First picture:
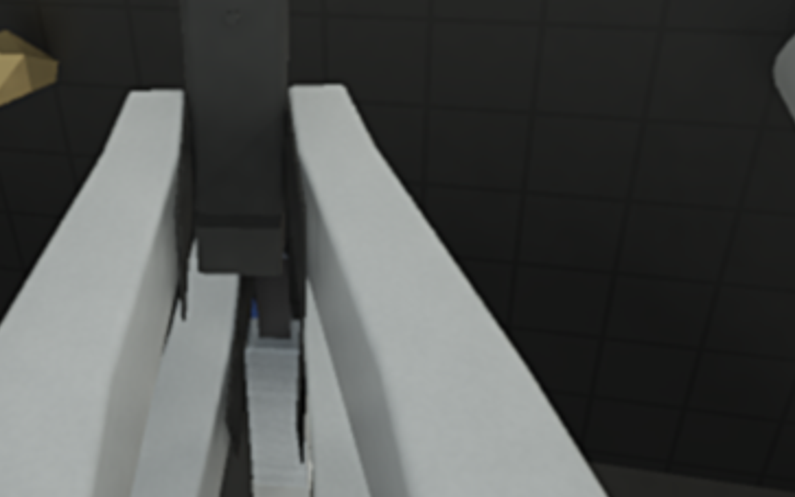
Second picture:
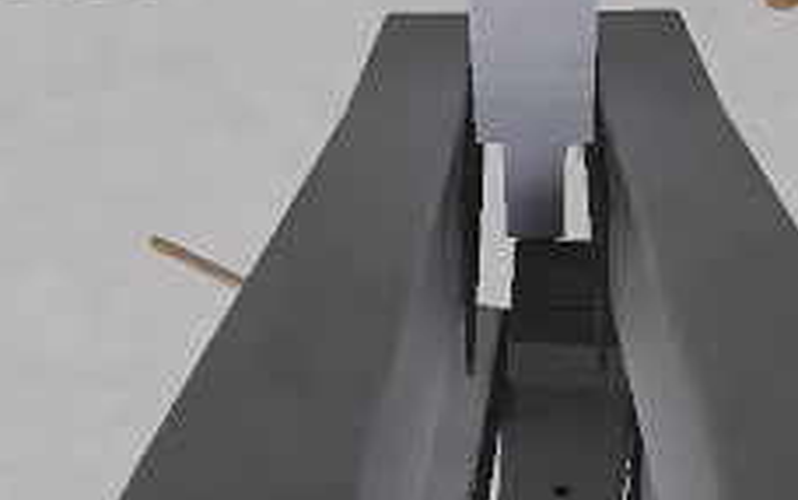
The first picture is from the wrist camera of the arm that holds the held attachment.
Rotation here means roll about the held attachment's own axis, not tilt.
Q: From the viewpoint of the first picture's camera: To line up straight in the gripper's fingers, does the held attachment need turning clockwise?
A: No
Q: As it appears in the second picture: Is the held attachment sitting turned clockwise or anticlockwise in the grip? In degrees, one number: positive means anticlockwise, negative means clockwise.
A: 5
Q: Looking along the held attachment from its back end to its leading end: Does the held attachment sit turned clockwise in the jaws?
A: Yes
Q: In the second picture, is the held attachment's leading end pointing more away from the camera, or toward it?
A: Toward
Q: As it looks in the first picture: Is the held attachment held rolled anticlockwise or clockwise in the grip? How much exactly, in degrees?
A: 5° clockwise
